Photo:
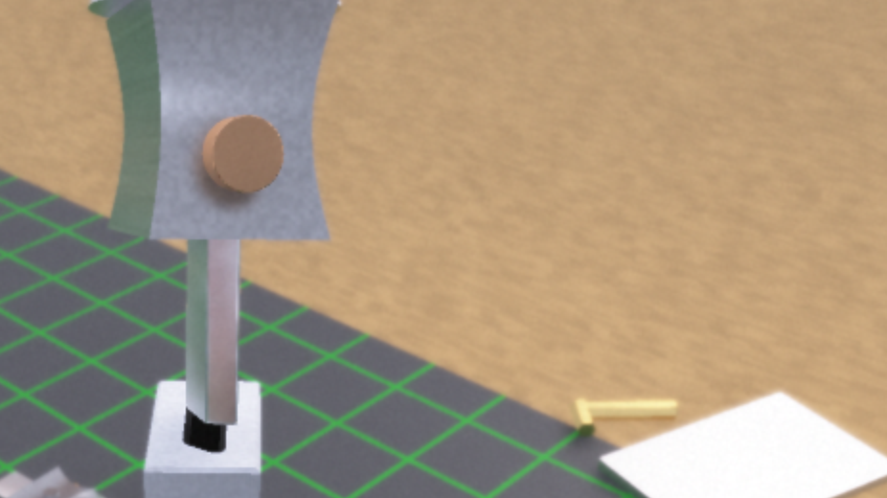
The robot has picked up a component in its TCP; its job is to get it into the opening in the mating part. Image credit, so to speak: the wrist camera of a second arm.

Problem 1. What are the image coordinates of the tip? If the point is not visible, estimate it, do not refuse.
(208, 414)

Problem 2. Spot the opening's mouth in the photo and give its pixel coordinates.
(205, 421)

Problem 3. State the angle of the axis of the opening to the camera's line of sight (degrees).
65°

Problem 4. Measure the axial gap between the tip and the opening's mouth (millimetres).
1.7 mm

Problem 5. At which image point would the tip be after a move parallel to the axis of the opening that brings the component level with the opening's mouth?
(208, 430)

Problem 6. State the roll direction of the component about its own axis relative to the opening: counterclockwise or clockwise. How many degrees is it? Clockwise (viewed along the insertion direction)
Counterclockwise, 15°

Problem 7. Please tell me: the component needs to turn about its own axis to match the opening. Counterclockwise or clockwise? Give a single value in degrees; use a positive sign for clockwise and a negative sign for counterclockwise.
15

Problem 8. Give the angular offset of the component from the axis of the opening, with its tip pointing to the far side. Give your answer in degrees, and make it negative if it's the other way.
-15

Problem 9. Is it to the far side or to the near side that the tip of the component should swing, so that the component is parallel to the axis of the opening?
Far side

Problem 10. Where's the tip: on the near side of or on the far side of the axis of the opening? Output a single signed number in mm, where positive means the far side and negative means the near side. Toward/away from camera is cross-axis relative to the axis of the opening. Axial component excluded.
-2.0

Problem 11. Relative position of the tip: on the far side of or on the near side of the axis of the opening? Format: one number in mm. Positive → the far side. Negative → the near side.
-2.0

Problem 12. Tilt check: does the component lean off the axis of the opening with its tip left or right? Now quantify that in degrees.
Left, 1°

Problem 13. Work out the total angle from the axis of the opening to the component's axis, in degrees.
15°
